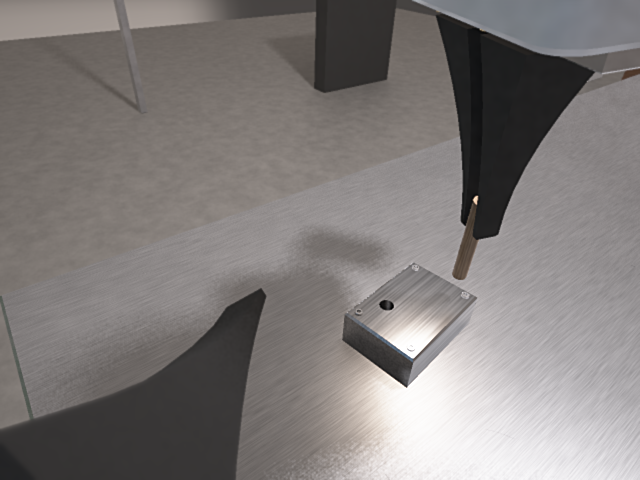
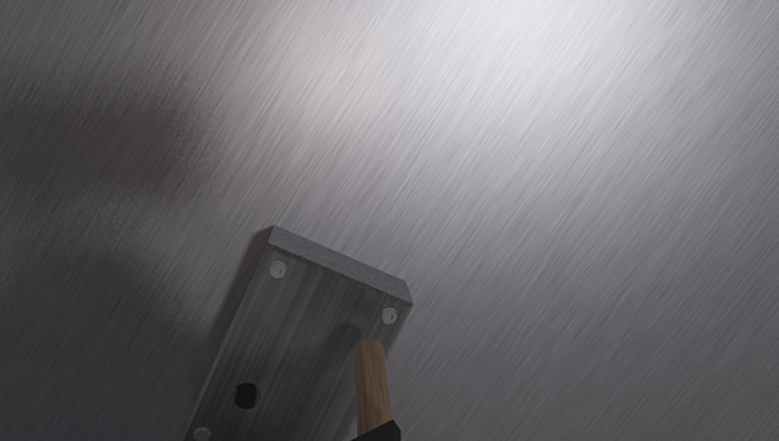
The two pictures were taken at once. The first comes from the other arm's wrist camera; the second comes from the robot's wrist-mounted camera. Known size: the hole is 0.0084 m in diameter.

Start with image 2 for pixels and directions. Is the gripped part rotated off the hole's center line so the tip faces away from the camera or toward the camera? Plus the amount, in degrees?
11° toward

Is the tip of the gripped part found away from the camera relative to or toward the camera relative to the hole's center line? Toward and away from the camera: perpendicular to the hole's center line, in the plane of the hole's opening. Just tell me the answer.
Toward

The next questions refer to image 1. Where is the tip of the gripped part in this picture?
(459, 274)

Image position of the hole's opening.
(386, 305)

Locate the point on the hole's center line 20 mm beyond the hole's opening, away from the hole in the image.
(391, 278)

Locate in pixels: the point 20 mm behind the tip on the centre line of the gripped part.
(466, 250)

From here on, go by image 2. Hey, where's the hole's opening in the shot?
(246, 396)

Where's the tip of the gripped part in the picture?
(369, 351)

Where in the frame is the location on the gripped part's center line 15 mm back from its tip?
(372, 389)

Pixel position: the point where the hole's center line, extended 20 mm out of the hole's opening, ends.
(236, 433)

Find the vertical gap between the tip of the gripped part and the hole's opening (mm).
17.1

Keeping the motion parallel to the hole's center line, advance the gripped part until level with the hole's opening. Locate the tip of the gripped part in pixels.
(365, 326)

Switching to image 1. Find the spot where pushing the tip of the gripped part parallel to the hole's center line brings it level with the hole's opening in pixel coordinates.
(452, 296)

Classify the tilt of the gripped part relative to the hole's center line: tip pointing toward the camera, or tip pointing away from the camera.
Away
